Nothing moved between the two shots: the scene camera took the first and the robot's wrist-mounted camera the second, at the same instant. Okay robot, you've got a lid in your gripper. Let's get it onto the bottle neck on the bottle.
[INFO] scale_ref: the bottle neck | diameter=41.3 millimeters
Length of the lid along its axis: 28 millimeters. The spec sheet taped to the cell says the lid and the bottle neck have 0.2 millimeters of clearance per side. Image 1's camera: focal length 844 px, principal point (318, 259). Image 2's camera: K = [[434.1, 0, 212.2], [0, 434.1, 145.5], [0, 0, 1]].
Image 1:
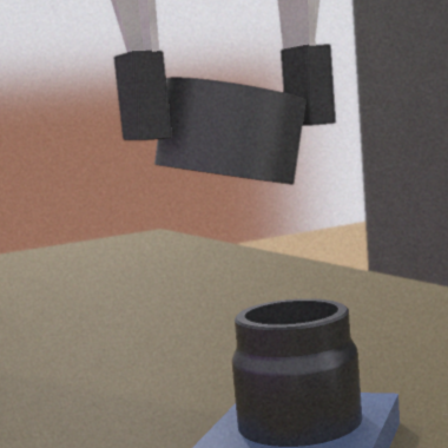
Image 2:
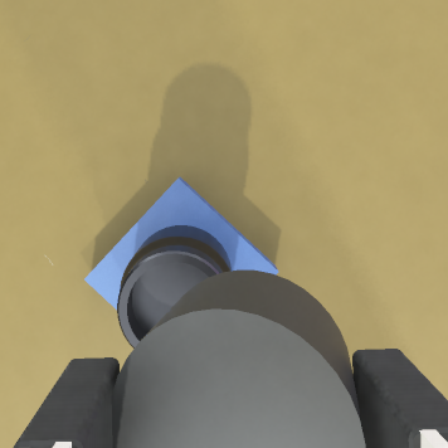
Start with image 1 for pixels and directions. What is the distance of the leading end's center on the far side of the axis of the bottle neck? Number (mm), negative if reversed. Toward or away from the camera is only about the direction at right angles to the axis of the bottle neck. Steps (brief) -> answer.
Image 1: leading end at (224, 175), bottle neck at (291, 312)
Image 2: leading end at (251, 366), bottle neck at (174, 309)
Let g be the gap along the axis, d the offset away from image 1's camera, and s the offset to the right in image 1
s ≈ -18.9 mm
In image 1 it looks 46.8 mm out along the axis: 0.97 g + 0.25 d + 0.01 s = 46.8
In image 2 it looks 8.9 mm out along the axis: 0.35 g + 0.92 d - 0.17 s = 8.9
Solving: g = 51.9 mm, d = -13.6 mm
So: -13.6
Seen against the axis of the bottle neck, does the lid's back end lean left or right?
Right
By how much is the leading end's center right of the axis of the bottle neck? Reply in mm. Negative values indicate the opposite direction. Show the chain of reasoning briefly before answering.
Leading end at (224, 175), bottle neck at (291, 312)
Gap along the axis ≈ 51.8 mm
Pushed straight on, it lands at (238, 326)
Its miss has a component of 54.0 px left
Scale that way ≈ 2.86 px/mm
Offset = 54.0 / 2.86 = 18.9 mm
So: -18.9
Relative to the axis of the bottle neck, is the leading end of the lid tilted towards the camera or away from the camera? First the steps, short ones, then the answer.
If it were straight, the lid would be seen about 85° from end-on
It's seen about 90° from end-on
Its back end leans 90 - 85 = 5° away from the camera, so its leading end points towards the camera
So: Towards
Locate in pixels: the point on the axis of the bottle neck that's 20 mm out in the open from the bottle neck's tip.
(287, 257)
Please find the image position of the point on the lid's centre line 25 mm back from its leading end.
(235, 99)
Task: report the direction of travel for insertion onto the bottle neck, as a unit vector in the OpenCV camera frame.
[0.07, 0.98, 0.19]
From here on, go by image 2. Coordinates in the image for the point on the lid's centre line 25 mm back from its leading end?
(231, 430)
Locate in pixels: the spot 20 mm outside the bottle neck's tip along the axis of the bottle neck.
(168, 332)
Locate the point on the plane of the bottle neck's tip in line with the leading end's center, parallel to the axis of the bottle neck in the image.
(237, 295)
